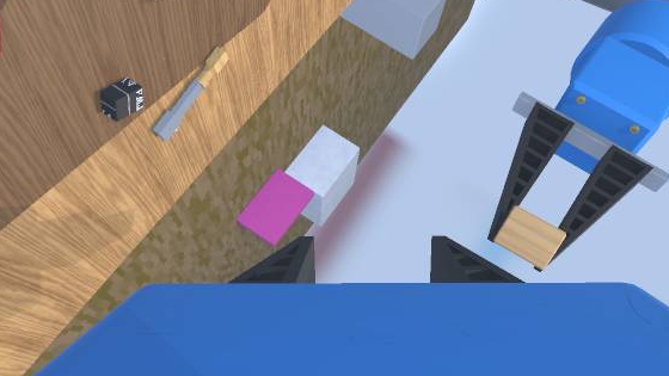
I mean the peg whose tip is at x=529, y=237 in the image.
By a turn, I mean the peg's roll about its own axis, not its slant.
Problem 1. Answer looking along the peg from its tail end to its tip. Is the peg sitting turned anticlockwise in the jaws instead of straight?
no
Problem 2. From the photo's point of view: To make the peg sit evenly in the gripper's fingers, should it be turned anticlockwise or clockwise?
clockwise
